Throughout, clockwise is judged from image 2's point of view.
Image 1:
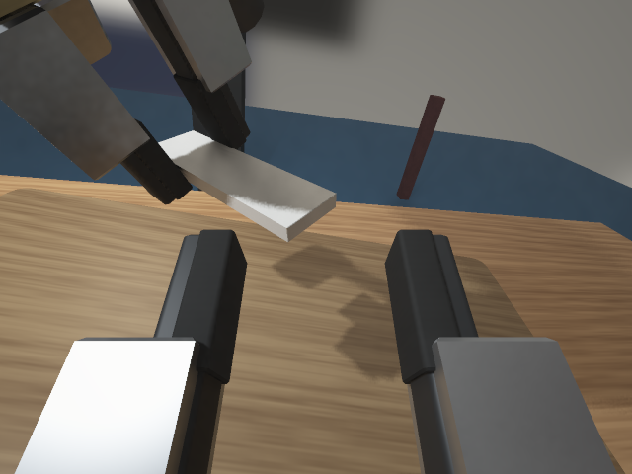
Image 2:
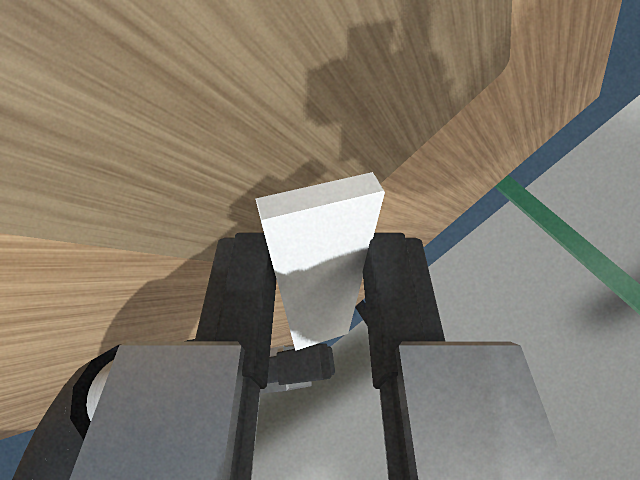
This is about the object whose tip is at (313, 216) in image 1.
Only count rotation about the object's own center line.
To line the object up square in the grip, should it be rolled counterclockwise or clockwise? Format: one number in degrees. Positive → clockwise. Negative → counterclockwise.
17
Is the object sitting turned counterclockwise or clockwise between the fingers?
counterclockwise
